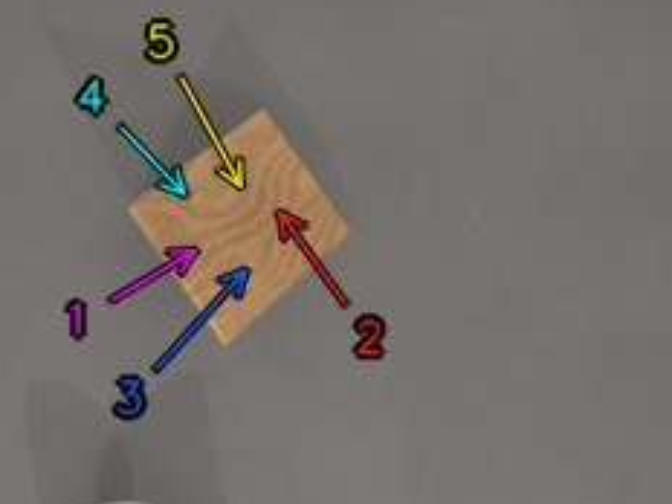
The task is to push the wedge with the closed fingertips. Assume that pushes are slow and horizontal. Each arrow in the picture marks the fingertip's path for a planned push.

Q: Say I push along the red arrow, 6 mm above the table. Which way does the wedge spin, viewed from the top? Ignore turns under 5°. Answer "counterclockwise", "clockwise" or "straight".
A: counterclockwise
